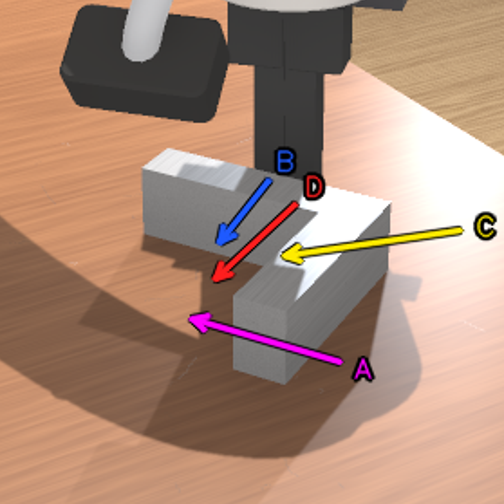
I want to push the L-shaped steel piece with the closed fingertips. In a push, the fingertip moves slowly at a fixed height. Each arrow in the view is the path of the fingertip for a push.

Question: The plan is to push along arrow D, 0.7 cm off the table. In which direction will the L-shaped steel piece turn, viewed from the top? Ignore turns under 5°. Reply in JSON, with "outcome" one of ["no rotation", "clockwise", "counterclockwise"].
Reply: {"outcome": "counterclockwise"}
